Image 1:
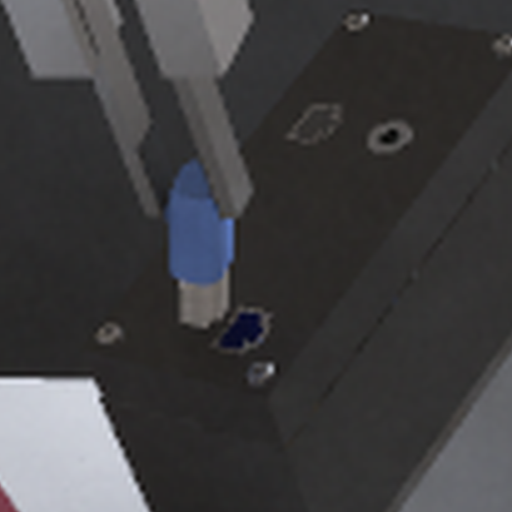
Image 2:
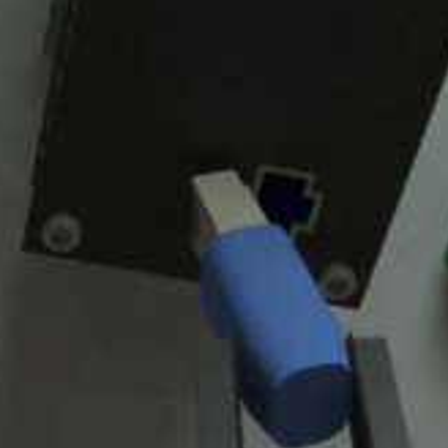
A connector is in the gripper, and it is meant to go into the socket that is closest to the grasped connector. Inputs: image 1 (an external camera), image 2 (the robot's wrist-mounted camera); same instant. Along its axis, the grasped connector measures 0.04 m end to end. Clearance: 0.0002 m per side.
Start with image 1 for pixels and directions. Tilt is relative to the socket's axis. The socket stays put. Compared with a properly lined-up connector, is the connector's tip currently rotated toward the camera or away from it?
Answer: The tip is rotated 7° away from the camera.
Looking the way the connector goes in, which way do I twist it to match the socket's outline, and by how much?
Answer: Clockwise, 13°
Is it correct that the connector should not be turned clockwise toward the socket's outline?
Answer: No
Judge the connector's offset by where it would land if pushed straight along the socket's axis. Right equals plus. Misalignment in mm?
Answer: -6.6 mm
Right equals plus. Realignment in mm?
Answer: 6.6 mm
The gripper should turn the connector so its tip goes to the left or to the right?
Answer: So the tip goes to the right.
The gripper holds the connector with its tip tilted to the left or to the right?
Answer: The tip is tilted to the left.
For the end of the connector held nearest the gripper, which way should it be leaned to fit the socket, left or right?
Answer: left
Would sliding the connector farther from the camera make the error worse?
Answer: Yes
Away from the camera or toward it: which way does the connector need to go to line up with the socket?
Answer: toward
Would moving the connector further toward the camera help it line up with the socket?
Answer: Yes
